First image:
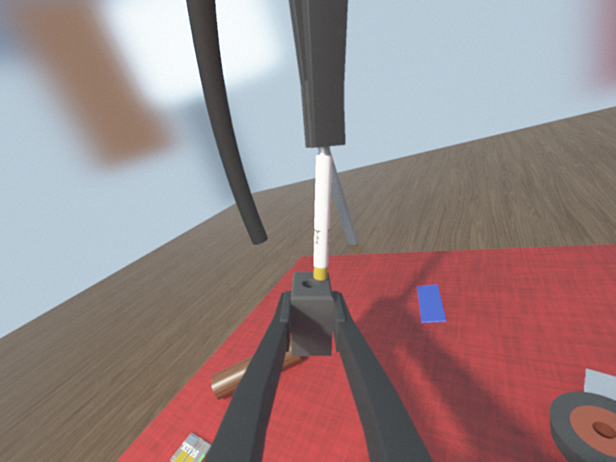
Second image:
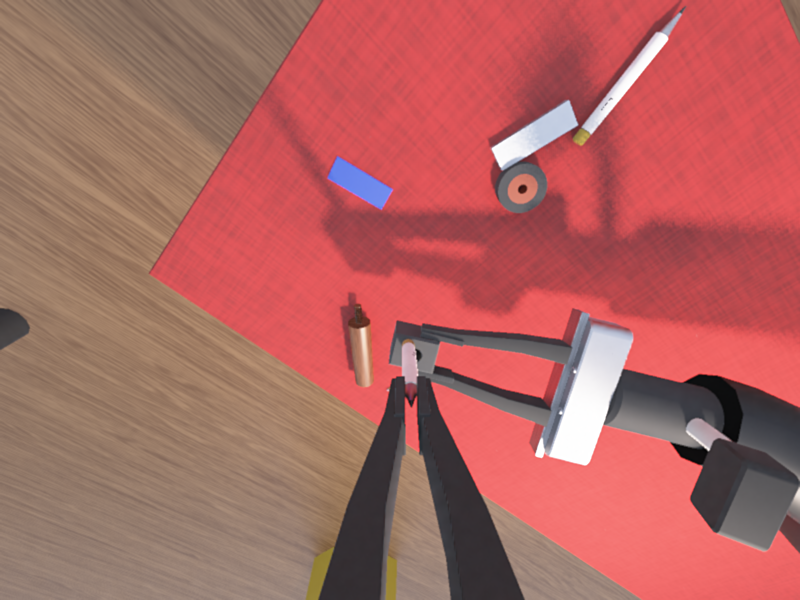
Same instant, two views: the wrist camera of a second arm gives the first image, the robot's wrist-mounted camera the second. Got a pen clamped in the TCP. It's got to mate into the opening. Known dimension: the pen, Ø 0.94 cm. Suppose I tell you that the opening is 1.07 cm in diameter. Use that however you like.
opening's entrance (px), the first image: (310, 283)
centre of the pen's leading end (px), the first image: (320, 278)
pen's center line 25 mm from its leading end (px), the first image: (321, 243)
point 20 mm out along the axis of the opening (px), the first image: (310, 255)
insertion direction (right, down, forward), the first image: [0.00, 0.95, 0.30]
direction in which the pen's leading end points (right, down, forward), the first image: [-0.01, 0.96, 0.29]
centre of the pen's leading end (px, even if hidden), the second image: (408, 344)
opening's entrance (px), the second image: (414, 355)
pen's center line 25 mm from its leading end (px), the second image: (408, 355)
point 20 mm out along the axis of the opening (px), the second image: (415, 365)
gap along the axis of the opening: 0 mm
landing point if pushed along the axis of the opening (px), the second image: (408, 344)
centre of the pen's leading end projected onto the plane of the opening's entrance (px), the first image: (320, 278)
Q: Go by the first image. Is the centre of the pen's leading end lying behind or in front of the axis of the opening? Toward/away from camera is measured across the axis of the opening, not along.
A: behind
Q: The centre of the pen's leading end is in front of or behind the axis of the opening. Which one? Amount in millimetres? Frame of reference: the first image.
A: 7 mm behind
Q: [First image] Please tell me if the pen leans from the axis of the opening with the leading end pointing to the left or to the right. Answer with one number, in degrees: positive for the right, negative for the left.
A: -1
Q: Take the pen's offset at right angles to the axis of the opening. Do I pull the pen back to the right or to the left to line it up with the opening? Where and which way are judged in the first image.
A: left
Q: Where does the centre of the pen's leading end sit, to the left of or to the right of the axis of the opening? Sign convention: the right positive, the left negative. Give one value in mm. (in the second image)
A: -4
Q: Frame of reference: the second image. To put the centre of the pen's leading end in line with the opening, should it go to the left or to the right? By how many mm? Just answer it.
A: 4 mm right
